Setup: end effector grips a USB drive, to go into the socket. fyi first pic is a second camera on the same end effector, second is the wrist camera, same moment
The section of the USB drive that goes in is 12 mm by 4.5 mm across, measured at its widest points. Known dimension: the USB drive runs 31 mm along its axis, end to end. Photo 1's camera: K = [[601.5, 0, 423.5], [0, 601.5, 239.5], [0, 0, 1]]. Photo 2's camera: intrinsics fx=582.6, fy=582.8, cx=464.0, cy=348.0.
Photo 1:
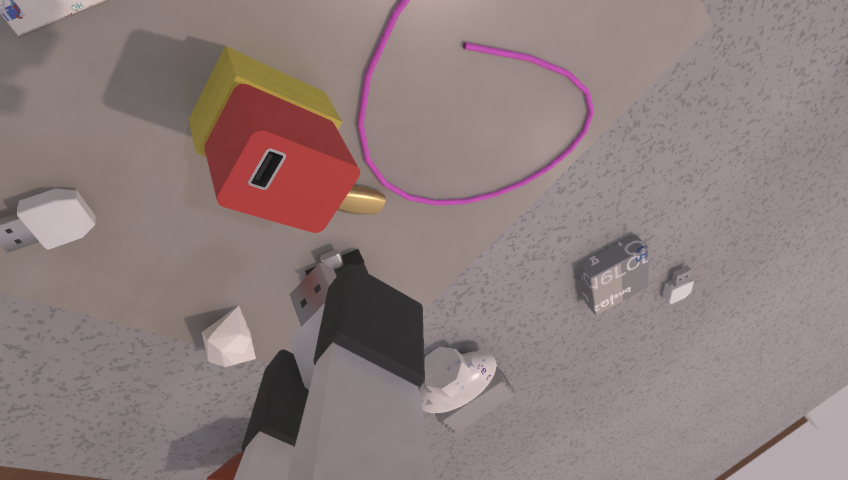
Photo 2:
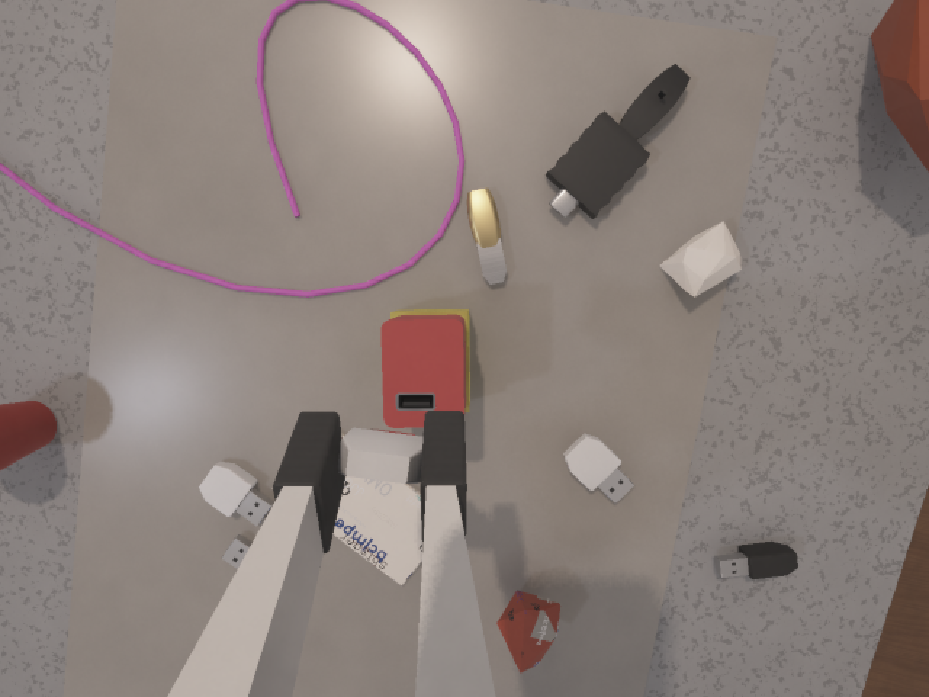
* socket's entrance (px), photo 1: (267, 169)
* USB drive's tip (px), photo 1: (310, 280)
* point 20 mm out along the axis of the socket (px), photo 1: (281, 208)
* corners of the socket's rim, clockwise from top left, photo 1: (269, 150), (283, 155), (264, 187), (250, 183)
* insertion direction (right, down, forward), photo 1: [-0.38, -0.63, 0.68]
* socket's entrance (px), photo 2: (415, 401)
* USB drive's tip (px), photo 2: (391, 439)
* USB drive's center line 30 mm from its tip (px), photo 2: (378, 465)
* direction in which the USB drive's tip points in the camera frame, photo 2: [-0.03, -0.03, 1.00]
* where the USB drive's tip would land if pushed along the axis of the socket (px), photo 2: (413, 401)
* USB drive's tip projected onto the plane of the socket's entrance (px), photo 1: (269, 167)
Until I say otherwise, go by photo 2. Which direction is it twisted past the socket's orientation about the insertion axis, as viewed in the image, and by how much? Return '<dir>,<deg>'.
clockwise,8
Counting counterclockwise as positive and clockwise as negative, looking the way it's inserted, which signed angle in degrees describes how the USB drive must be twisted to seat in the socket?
8°
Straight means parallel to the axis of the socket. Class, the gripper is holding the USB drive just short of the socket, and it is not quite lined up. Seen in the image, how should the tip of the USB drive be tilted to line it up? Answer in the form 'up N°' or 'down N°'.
up 5°
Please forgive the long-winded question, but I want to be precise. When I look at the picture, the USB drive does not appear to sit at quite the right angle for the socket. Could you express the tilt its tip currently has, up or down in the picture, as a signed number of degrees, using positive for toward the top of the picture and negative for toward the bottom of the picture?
-5°
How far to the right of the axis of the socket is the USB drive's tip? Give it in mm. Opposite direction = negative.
-0.8
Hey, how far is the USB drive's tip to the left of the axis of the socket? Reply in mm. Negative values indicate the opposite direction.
+0.8
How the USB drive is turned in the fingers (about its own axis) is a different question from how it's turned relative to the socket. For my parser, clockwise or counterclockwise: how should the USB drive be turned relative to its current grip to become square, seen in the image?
counterclockwise
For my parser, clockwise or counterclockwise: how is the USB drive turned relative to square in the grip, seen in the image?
clockwise
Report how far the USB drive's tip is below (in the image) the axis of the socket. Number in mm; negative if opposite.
-0.3
